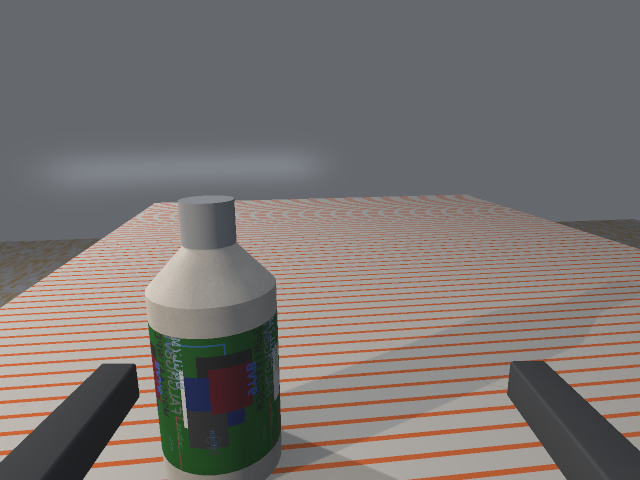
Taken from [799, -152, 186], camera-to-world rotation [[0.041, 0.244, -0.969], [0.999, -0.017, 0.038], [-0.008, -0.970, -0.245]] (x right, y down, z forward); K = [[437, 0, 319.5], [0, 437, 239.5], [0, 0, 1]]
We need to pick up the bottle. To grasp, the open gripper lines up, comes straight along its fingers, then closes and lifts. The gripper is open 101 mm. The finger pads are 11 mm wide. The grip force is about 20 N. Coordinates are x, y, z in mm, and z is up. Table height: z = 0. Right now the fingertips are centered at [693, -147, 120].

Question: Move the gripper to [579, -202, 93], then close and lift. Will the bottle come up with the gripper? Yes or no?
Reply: Yes

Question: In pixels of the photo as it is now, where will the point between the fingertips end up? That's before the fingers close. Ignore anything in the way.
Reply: [211, 310]

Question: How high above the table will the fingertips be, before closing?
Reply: 93 mm
